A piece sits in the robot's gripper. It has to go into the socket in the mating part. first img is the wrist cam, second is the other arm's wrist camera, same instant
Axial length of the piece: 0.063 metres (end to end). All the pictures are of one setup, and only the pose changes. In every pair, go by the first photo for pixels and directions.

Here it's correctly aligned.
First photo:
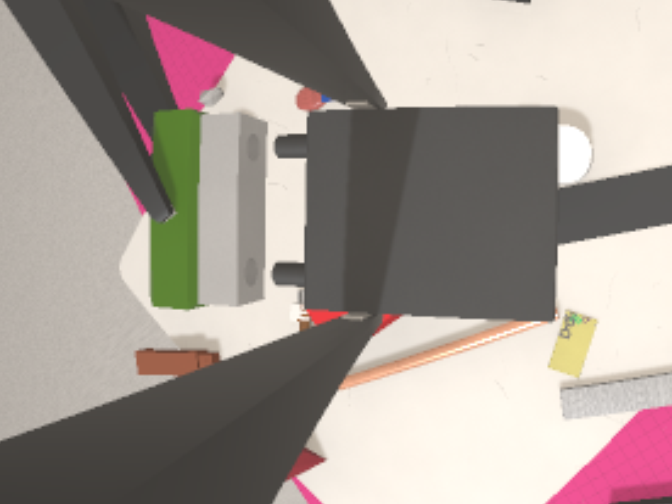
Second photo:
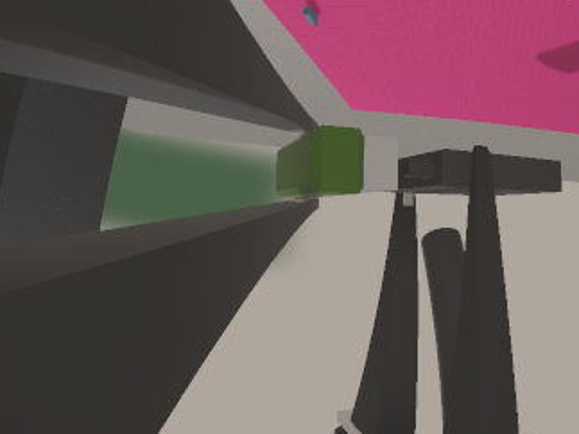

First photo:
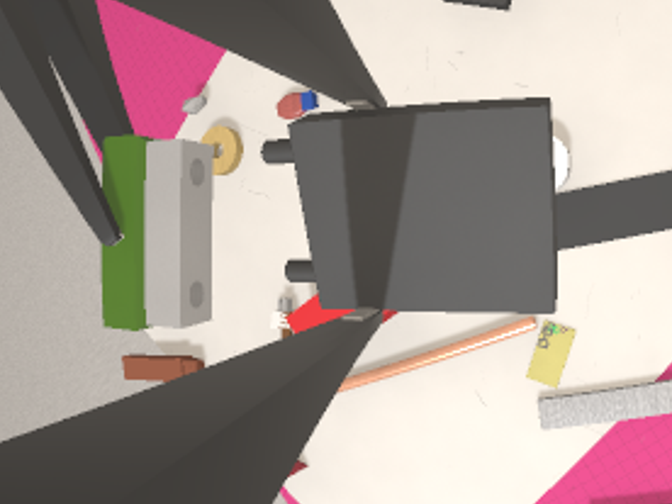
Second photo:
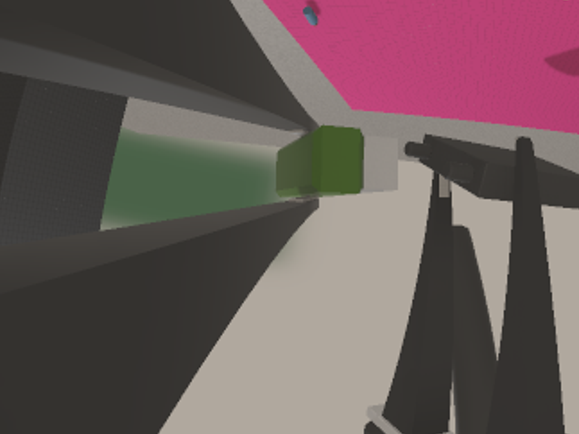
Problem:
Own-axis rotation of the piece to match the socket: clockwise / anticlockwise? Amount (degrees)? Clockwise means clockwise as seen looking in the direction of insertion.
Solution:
Clockwise, 21°
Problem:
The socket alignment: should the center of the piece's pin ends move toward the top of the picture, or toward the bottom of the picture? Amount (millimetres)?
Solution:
Down, 5.1 mm
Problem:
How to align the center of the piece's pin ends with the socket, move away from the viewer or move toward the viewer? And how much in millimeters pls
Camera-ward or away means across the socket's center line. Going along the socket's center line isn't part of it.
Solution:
Toward, 4.6 mm
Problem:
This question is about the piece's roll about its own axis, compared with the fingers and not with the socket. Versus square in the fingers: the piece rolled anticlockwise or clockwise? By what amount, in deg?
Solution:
Anticlockwise, 21°
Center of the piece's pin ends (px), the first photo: [277, 213]
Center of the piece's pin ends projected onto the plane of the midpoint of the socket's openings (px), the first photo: [206, 212]

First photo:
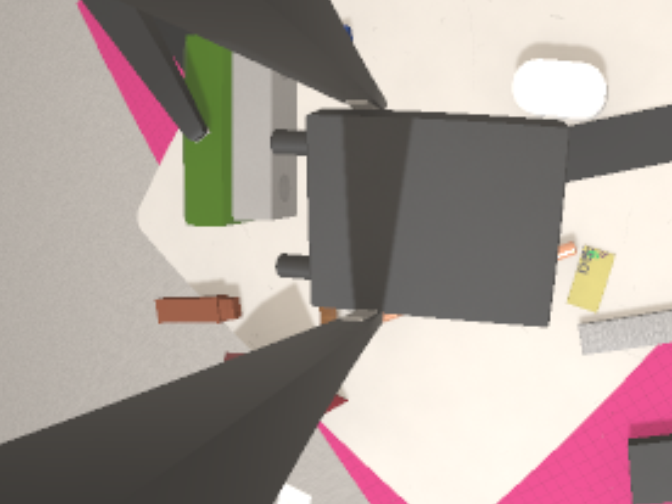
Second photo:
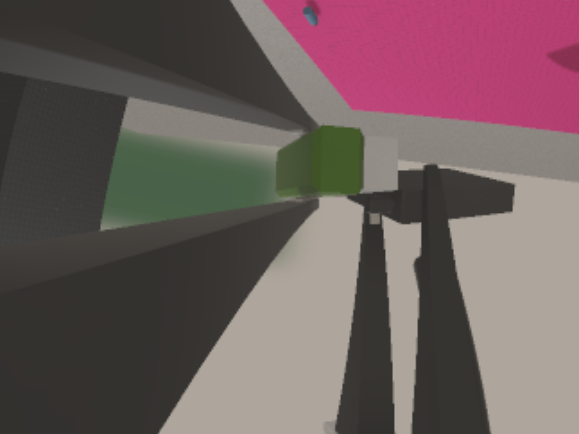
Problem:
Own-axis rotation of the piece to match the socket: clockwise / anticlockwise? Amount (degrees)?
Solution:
Clockwise, 13°
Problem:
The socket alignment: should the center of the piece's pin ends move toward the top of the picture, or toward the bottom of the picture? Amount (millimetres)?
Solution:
Up, 18.4 mm
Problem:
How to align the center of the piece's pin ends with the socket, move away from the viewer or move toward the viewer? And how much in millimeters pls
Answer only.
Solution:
Away, 8.5 mm
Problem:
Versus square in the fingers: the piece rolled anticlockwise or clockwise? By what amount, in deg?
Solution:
Anticlockwise, 17°
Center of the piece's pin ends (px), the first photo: [275, 205]
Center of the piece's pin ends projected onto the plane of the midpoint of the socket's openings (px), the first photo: [270, 205]

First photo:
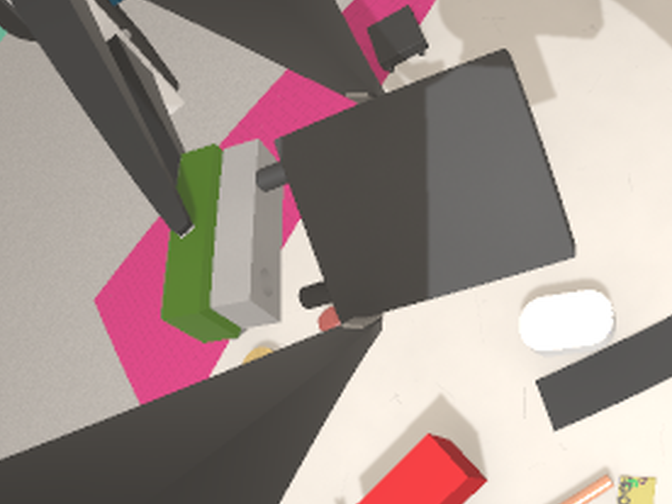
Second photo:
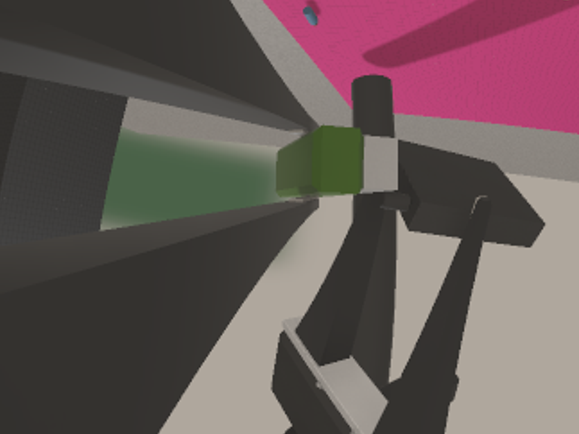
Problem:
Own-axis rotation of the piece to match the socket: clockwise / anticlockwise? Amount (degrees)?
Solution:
Clockwise, 37°
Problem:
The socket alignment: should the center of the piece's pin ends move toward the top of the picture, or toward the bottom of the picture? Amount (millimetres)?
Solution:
Up, 3.9 mm
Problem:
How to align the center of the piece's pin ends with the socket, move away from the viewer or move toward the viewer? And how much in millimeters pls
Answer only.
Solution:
Away, 3.2 mm
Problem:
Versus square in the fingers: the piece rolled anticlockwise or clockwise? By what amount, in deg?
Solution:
Anticlockwise, 10°
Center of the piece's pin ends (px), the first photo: [281, 240]
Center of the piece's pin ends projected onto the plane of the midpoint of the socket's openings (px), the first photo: [266, 244]

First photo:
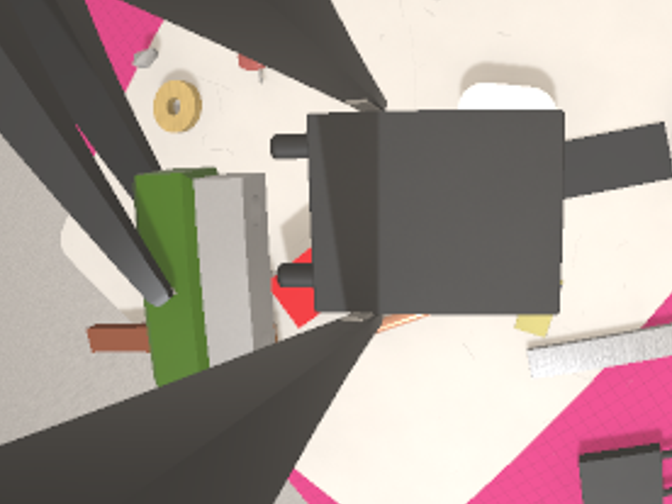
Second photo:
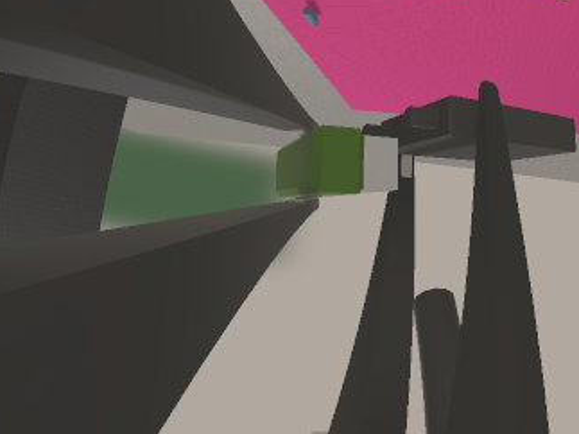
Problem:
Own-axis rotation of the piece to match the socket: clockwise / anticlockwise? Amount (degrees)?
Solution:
0°
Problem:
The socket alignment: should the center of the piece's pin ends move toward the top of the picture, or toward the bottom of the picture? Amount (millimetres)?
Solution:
Down, 14.9 mm
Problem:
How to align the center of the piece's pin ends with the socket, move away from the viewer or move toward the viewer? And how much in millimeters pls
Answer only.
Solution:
Toward, 10.3 mm
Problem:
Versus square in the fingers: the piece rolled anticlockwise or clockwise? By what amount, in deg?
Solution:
Anticlockwise, 9°
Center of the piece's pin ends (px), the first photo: [275, 212]
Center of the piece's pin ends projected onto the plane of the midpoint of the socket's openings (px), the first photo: [275, 212]
